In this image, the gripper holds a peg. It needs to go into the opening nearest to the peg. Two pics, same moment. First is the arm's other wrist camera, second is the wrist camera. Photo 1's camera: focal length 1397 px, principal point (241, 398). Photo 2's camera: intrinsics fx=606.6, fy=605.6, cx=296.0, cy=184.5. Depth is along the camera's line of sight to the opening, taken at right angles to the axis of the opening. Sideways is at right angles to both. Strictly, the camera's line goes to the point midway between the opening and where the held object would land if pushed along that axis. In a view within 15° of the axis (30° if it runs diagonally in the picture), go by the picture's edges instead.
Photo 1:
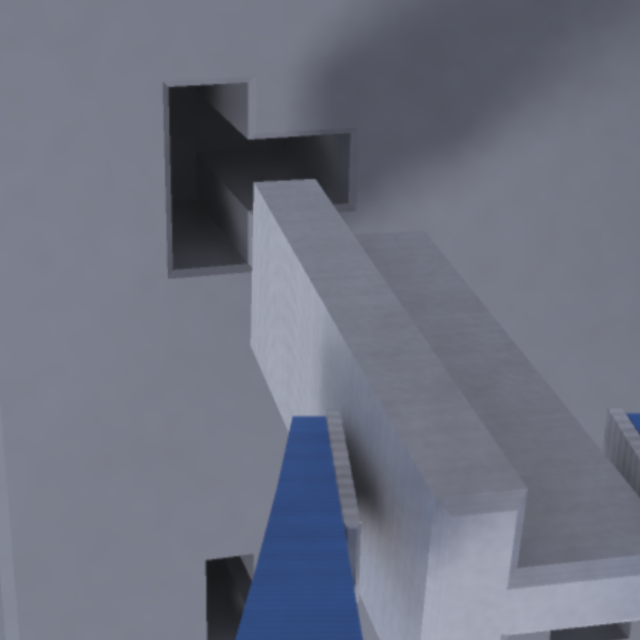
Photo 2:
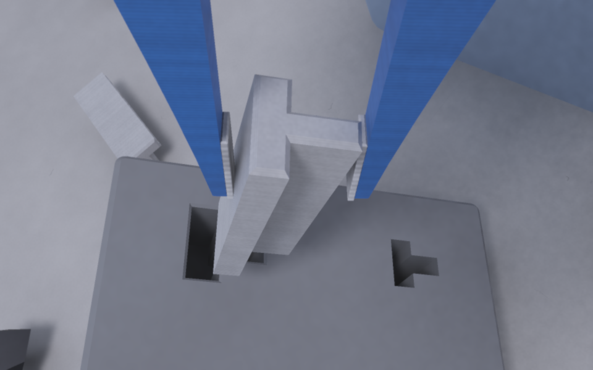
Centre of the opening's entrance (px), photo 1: (263, 176)
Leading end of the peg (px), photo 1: (335, 257)
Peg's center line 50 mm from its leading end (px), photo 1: (497, 512)
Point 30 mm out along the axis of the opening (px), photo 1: (343, 256)
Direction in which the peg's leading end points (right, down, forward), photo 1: [-0.19, -0.48, 0.86]
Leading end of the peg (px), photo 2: (252, 242)
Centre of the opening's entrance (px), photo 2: (227, 244)
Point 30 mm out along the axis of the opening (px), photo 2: (249, 196)
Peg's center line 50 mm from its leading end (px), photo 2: (293, 157)
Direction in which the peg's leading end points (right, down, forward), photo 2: [-0.22, 0.39, 0.89]
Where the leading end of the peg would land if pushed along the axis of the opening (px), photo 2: (240, 263)
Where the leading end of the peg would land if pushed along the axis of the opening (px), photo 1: (296, 217)
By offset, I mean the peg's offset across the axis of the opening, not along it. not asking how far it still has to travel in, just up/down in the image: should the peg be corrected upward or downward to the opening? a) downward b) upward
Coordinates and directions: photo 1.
b
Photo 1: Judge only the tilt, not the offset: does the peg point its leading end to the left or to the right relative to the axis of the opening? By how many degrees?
Right, 3 deg
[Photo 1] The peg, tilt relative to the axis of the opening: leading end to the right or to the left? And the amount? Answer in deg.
Right, 3 deg
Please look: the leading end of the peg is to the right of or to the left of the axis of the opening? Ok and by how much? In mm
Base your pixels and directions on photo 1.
Right, 4.0 mm
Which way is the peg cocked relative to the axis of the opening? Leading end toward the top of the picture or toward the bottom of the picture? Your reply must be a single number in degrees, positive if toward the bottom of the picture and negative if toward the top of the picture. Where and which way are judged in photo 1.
-5
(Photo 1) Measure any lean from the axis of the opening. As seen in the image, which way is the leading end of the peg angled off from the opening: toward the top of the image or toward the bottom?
top
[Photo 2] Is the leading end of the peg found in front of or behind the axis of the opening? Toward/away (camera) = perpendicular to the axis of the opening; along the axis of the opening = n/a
In front
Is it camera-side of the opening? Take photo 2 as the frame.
Yes.
